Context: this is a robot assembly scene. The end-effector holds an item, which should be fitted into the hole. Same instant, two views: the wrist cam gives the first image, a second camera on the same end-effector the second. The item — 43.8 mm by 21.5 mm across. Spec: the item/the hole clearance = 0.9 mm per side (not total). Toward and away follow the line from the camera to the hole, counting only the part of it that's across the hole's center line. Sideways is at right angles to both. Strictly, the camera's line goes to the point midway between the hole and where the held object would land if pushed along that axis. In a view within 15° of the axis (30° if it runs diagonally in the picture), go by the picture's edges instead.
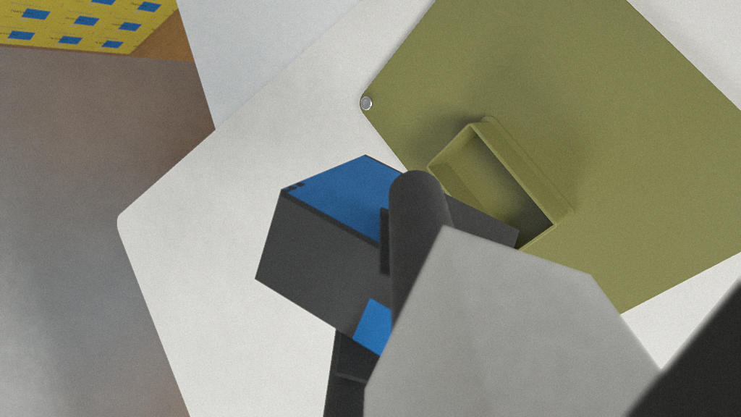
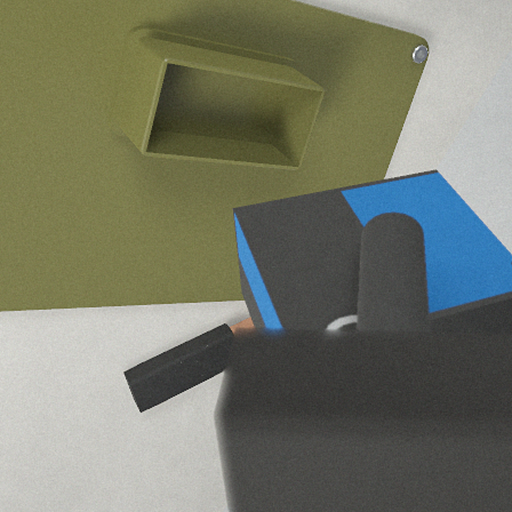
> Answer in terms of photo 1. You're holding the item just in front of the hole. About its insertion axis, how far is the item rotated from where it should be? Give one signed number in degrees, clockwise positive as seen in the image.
-22°
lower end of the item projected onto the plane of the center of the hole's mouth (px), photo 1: [496, 192]
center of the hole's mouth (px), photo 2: [239, 120]
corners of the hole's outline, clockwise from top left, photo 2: [167, 62], [322, 91], [298, 167], [145, 152]
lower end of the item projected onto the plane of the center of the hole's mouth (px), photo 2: [229, 130]
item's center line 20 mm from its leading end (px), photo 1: [399, 251]
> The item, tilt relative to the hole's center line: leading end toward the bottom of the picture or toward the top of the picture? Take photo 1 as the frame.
up
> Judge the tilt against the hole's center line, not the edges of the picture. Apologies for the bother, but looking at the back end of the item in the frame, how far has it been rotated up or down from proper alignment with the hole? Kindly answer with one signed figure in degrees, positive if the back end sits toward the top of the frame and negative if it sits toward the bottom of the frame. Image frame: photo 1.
-9°
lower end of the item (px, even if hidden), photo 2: [338, 228]
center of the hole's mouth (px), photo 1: [486, 193]
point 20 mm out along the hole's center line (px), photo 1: [464, 203]
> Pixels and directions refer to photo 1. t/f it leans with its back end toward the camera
true
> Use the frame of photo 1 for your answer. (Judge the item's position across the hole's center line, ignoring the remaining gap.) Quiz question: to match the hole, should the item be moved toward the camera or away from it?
Away from it
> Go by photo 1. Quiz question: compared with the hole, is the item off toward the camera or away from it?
Toward it
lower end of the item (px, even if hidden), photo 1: [423, 224]
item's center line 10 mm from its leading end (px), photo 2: [354, 255]
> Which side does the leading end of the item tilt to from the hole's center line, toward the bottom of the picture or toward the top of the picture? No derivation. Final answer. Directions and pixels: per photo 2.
up
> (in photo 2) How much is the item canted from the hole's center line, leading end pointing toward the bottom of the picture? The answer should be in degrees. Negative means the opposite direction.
-11
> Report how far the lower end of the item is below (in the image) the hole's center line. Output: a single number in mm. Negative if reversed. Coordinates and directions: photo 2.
+3.8
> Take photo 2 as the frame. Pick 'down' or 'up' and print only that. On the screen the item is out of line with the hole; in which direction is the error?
down
